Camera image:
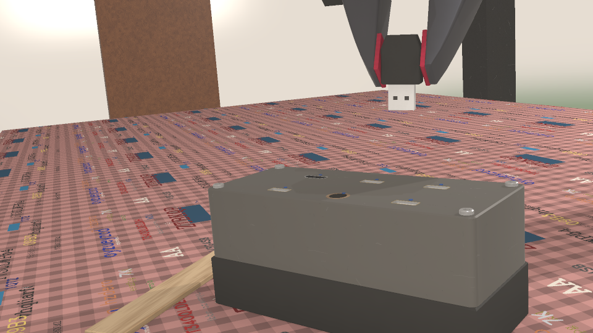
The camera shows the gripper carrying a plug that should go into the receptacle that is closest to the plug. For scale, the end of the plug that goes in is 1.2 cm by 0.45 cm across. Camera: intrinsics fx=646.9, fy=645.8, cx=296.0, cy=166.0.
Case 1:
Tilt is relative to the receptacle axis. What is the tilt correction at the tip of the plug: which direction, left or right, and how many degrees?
Right, 2°
